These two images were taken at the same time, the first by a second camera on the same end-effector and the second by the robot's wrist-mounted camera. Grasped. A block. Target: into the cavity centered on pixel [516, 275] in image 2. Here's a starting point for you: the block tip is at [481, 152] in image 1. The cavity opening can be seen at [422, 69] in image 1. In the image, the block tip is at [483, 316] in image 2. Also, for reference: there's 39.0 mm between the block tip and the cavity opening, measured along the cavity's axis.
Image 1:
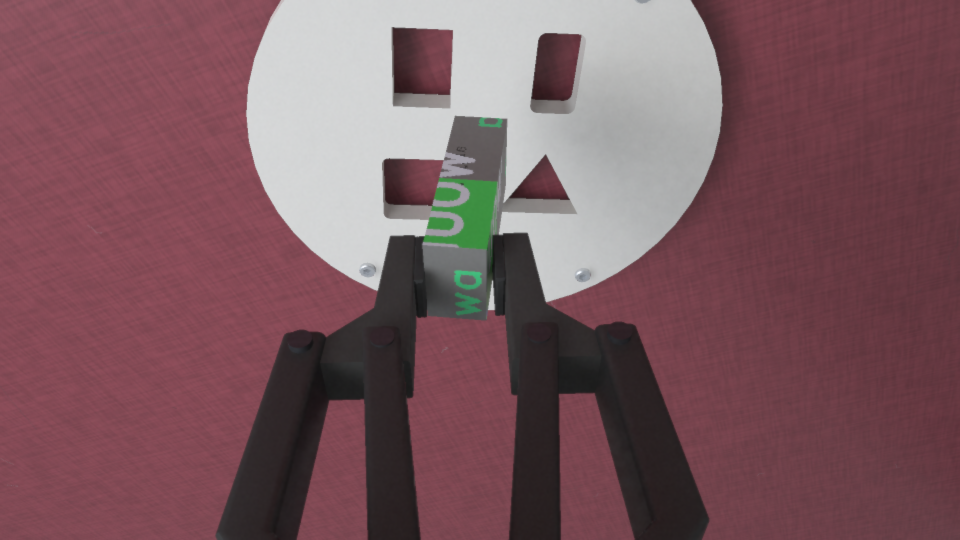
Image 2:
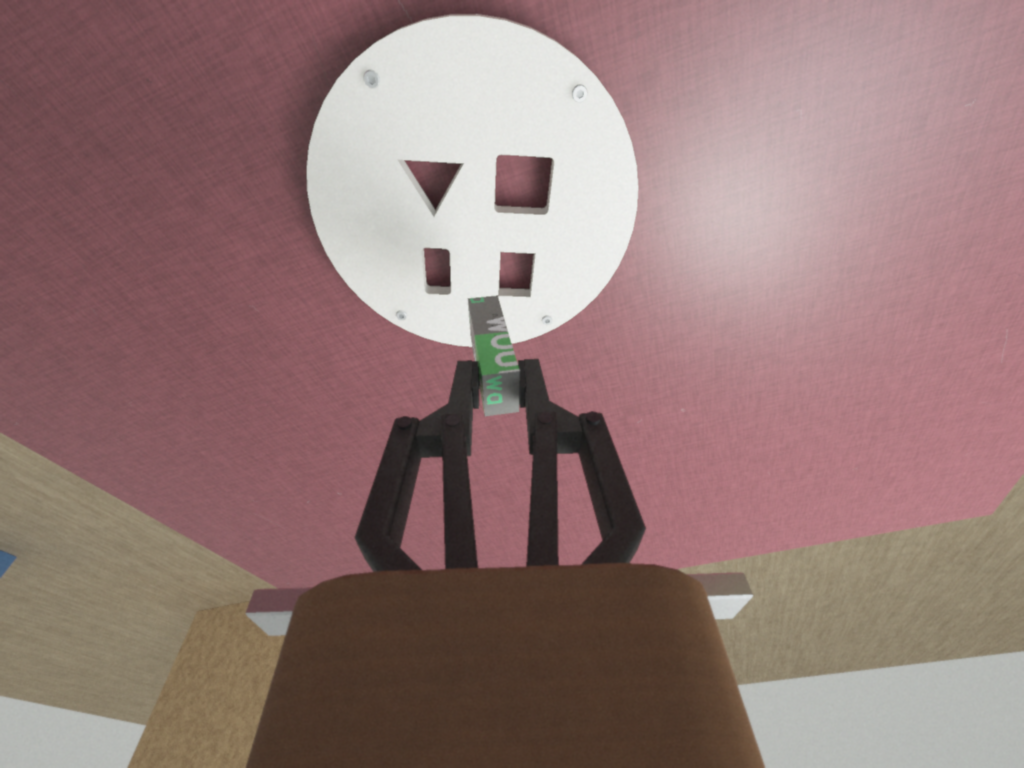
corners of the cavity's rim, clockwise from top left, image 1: [391, 27], [453, 29], [450, 108], [392, 106]
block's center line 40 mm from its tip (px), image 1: [461, 256]
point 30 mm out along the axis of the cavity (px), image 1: [419, 126]
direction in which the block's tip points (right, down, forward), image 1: [0.11, -0.69, 0.72]
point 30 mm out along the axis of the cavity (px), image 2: [518, 309]
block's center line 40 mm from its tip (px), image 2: [497, 378]
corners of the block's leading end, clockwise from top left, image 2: [467, 297], [497, 294], [498, 334], [470, 337]
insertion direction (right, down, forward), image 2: [-0.03, -0.69, 0.72]
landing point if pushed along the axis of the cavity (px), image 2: [484, 271]
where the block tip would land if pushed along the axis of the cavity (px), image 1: [476, 76]
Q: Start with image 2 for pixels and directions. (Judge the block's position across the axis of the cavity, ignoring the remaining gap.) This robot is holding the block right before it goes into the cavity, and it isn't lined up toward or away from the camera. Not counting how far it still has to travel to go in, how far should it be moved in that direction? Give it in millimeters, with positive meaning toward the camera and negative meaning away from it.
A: -2.6 mm
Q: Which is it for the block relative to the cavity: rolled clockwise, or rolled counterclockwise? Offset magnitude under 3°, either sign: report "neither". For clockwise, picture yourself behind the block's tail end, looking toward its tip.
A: counterclockwise
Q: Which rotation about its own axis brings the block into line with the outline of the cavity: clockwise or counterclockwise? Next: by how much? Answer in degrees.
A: clockwise, 3.7°
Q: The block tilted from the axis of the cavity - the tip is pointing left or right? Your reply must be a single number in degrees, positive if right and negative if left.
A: -8.2
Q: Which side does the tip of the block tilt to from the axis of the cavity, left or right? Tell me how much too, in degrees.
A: left, 8.2°
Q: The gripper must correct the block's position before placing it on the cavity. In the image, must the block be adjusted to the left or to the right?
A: To the right
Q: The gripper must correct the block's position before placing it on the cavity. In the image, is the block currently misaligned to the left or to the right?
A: To the left
